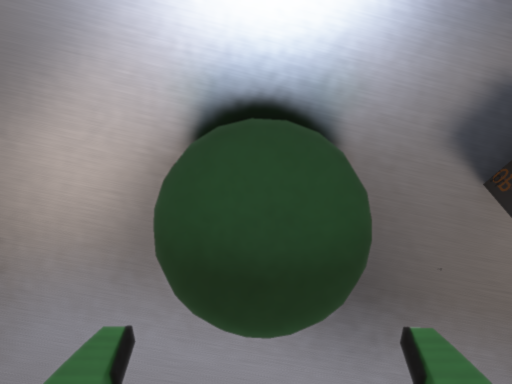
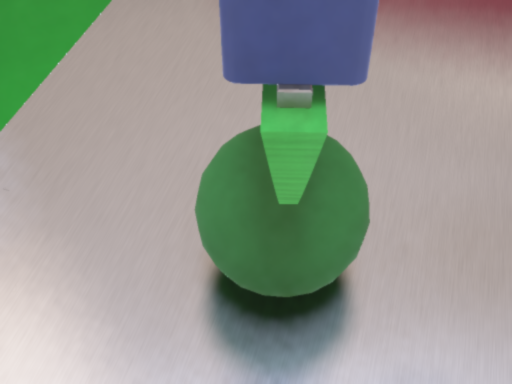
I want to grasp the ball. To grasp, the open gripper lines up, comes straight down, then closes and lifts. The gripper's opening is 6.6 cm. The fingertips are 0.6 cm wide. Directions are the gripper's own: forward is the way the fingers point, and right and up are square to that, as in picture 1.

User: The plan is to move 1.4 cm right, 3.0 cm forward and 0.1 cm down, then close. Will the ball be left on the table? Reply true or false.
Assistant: true
